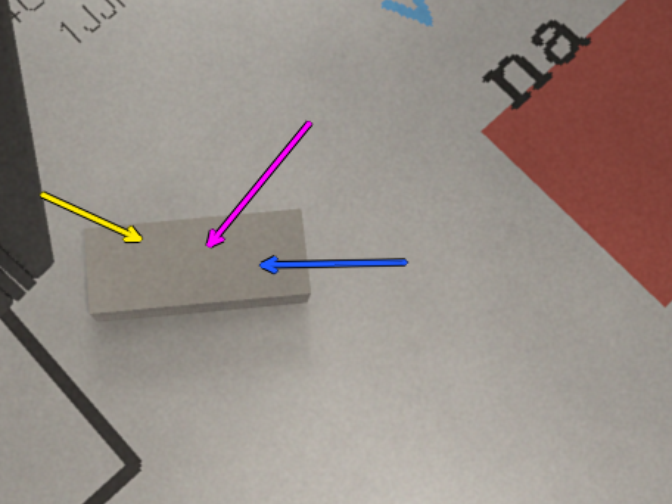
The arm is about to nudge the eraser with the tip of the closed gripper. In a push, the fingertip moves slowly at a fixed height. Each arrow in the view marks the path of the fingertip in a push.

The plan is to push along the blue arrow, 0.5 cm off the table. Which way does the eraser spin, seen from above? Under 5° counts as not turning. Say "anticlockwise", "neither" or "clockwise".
neither
